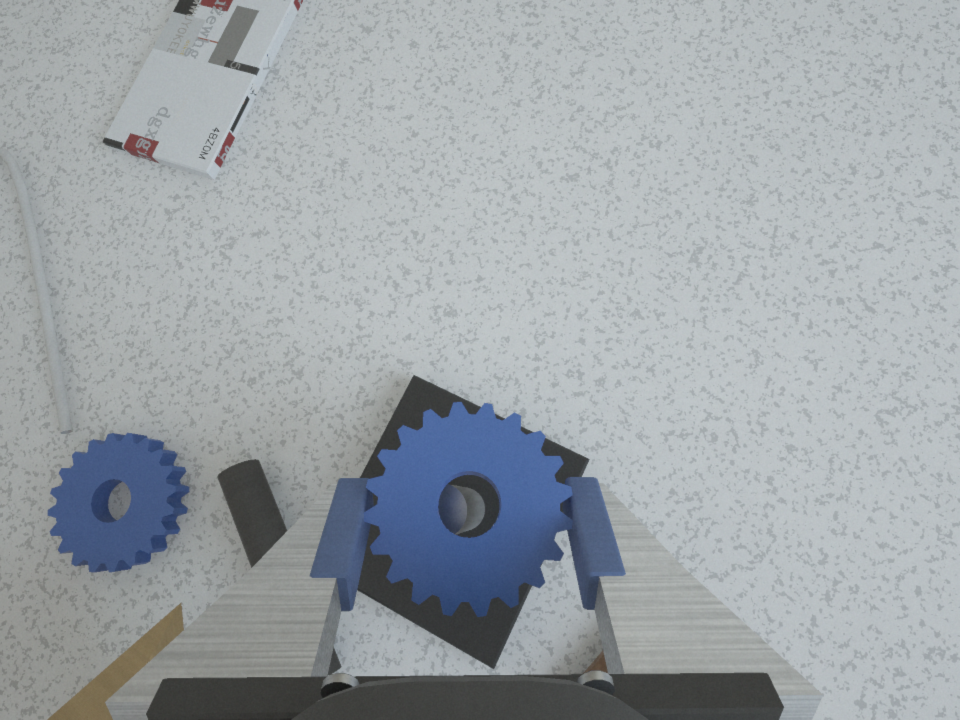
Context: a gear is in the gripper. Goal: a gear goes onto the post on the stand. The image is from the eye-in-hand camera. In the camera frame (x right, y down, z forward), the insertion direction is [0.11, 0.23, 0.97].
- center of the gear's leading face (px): (468, 505)
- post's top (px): (440, 510)
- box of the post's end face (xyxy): [414, 483, 467, 538]
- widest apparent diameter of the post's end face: 55 px
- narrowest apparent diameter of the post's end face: 52 px
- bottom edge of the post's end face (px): (440, 538)
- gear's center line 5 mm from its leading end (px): (468, 504)
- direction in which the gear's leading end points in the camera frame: [-0.02, 0.29, 0.96]
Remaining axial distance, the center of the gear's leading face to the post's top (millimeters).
Unclear from nearly end-on: about 0 to 14 mm. A side view would settle it.
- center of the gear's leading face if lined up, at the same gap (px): (435, 510)
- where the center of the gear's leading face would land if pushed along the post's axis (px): (472, 505)
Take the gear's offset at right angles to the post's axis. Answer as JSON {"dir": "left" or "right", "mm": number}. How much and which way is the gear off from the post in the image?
{"dir": "right", "mm": 7.6}
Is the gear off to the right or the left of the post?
It's off to the right.
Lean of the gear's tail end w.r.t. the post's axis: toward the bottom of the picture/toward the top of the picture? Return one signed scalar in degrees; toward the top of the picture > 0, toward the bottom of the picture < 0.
3
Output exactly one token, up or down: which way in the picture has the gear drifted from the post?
up
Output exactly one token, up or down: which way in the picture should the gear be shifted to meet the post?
down
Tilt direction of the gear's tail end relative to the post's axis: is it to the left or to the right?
right
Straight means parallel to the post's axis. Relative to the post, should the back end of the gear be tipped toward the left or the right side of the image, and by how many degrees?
Toward the left side, 8 degrees
